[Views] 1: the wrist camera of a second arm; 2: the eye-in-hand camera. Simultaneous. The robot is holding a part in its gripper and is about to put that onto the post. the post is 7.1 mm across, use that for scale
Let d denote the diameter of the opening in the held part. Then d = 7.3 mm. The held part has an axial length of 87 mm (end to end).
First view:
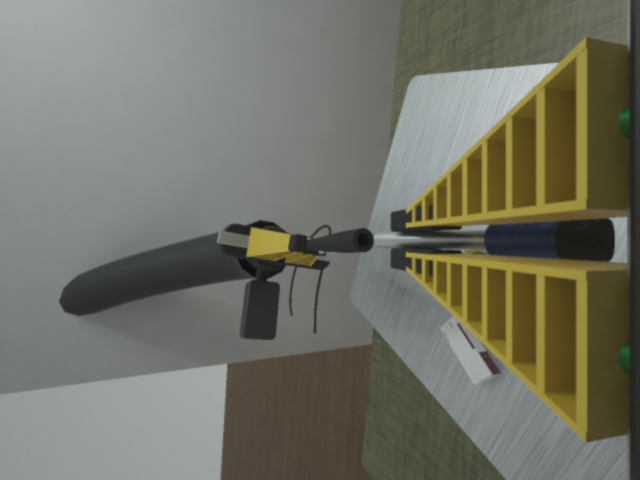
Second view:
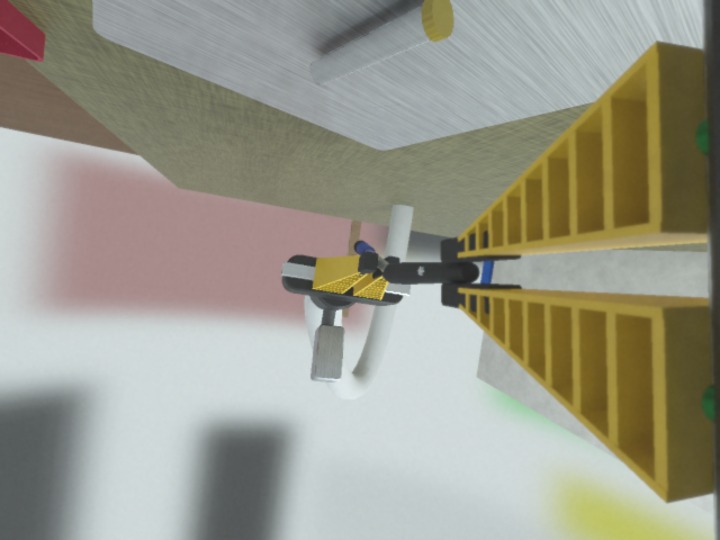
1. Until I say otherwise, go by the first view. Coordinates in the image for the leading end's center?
[363, 240]

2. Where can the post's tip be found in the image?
[378, 239]

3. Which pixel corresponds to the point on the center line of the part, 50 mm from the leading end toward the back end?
[325, 243]

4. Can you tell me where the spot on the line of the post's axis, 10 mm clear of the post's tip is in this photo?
[363, 239]

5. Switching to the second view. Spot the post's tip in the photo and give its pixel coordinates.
[388, 269]

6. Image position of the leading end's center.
[393, 273]

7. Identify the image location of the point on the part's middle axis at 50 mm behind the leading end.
[427, 273]

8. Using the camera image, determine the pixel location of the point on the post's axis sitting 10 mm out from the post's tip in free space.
[393, 273]

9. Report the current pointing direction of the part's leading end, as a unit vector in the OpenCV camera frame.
[-0.23, 0.01, 0.97]

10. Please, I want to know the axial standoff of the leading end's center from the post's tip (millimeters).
10 mm

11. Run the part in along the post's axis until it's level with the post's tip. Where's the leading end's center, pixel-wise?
[388, 269]

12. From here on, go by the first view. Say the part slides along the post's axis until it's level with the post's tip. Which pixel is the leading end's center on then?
[378, 240]

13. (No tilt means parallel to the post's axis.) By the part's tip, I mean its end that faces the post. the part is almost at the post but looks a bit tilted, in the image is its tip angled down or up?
its tip is angled up.

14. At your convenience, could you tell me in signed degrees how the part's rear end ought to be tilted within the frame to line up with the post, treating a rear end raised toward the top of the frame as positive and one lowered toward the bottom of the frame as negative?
+2.7°

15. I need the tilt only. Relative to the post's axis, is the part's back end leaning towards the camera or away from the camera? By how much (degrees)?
Away, 14.6 deg

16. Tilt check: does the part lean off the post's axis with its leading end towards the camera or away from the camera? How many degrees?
Towards, 14.6 deg

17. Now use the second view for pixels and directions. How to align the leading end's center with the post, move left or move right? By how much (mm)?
0 mm

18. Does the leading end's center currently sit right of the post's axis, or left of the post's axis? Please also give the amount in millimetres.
0 mm
